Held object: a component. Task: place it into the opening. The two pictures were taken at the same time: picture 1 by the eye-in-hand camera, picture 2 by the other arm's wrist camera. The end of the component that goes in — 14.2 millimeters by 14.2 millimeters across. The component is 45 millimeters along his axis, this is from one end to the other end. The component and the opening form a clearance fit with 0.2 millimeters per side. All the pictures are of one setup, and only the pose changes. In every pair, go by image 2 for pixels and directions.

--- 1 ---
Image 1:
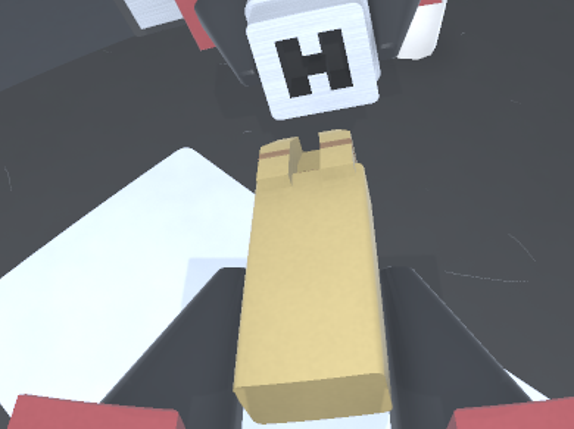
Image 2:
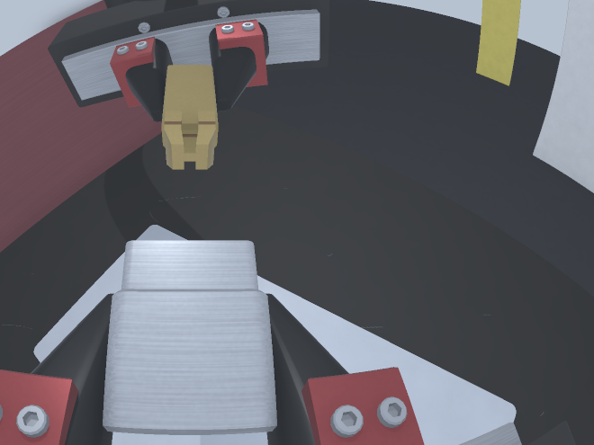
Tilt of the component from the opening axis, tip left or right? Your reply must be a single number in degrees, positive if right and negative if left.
0
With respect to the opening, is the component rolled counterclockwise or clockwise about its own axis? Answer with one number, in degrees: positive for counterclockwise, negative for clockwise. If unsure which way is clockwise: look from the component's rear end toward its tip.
0
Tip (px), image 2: (189, 157)

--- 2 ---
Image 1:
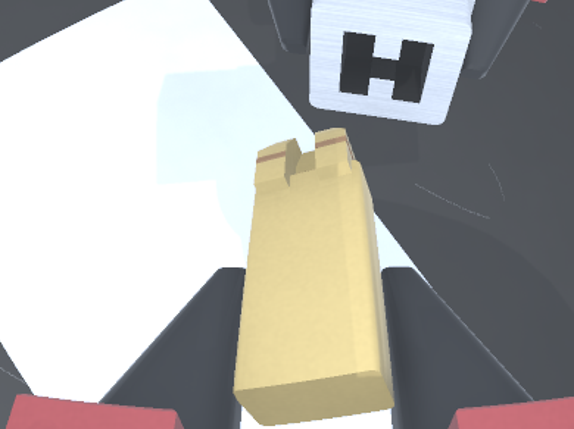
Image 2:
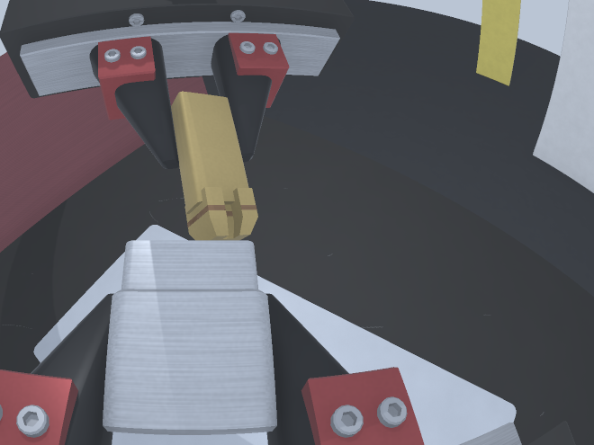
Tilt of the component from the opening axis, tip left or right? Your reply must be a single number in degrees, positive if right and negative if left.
7
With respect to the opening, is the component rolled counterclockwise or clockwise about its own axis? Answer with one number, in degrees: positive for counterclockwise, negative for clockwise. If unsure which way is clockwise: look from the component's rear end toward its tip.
20
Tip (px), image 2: (225, 240)

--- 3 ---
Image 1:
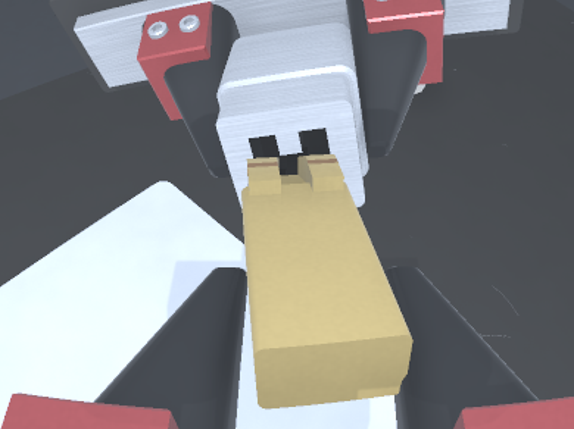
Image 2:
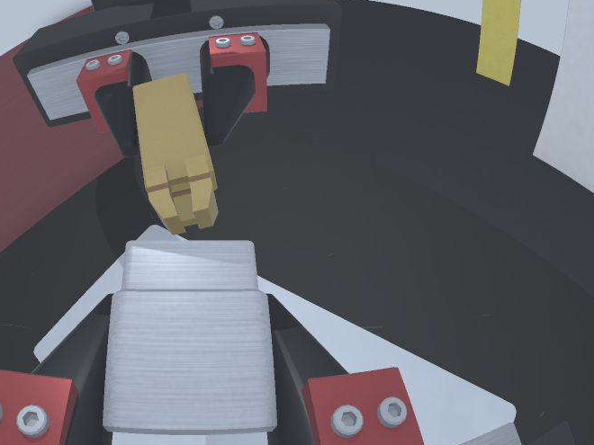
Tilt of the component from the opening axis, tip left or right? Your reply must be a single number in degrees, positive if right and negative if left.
10
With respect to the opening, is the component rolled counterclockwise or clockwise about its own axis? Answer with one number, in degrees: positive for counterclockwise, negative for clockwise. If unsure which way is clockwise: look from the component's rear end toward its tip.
-11
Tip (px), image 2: (189, 222)

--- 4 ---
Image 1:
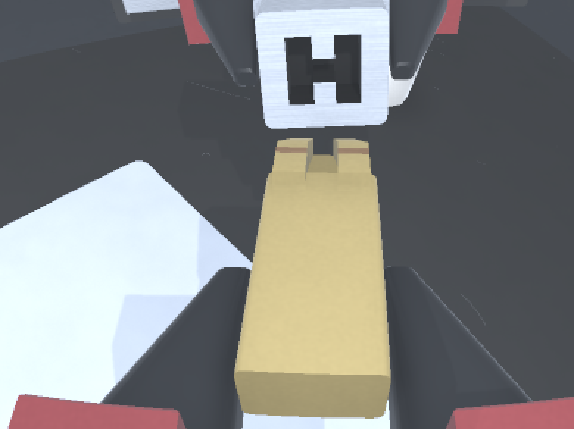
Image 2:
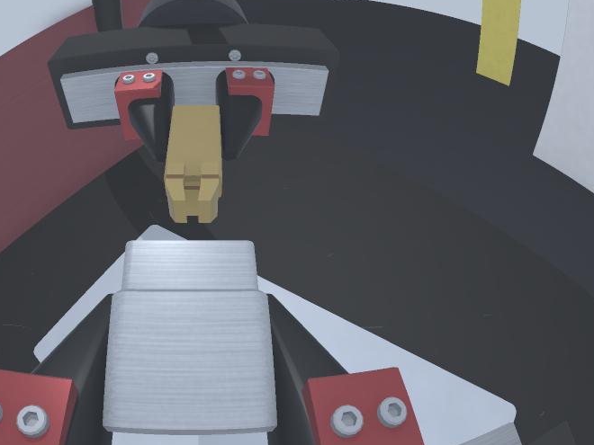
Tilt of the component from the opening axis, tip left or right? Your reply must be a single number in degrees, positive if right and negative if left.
-2
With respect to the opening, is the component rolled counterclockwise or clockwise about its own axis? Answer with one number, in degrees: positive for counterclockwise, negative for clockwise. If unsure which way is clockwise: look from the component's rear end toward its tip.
-2
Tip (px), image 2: (192, 212)

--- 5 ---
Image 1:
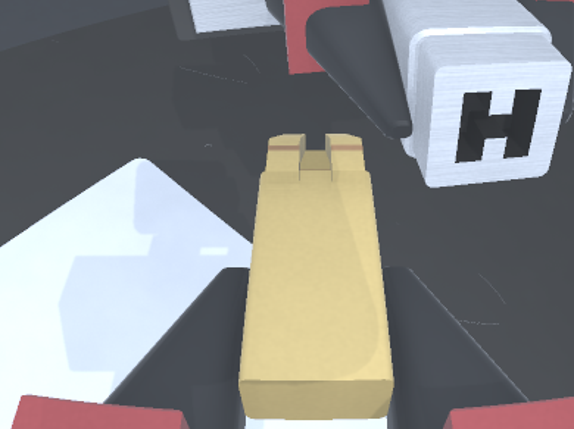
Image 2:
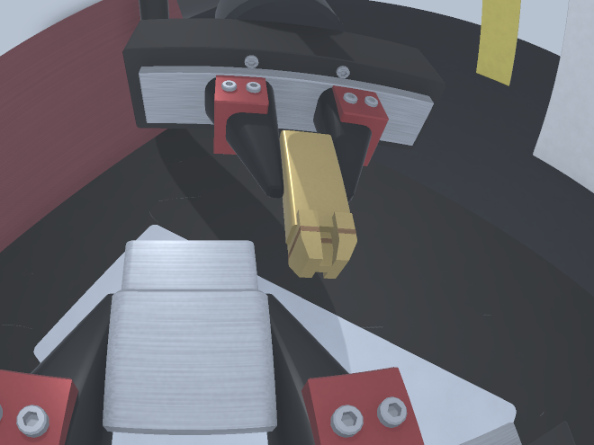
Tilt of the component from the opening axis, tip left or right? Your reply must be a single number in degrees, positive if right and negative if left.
-5
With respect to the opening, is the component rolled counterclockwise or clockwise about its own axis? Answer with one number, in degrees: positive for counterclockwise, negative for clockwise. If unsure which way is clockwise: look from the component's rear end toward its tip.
-2
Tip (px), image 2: (323, 269)
